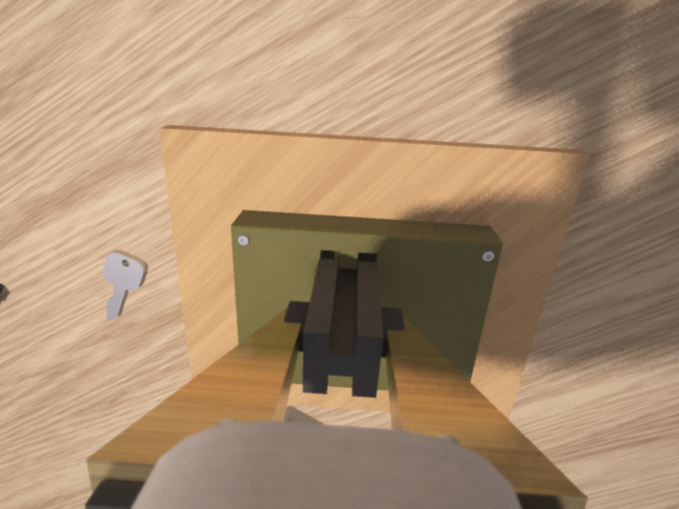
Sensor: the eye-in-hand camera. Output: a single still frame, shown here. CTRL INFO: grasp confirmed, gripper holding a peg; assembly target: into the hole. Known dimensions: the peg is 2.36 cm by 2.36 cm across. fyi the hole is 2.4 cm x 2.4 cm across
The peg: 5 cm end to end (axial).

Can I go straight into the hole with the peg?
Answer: Yes. It's lined up and straight, so slide it straight in.
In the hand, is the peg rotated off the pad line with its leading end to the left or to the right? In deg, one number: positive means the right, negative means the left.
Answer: 0
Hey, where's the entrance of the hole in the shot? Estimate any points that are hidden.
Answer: (347, 276)
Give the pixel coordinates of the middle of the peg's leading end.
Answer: (346, 286)
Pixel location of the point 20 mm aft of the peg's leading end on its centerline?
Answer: (344, 312)
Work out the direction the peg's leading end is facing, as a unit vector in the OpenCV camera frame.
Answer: [0.05, -0.43, 0.90]
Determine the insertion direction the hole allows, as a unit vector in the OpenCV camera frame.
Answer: [0.05, -0.43, 0.90]
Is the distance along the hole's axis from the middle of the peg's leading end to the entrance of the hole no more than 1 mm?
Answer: no
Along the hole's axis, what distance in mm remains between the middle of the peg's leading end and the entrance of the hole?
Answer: 8 mm
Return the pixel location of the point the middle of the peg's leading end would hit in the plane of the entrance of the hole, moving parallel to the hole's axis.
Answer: (347, 276)
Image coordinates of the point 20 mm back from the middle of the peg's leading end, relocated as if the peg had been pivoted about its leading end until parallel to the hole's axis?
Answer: (344, 312)
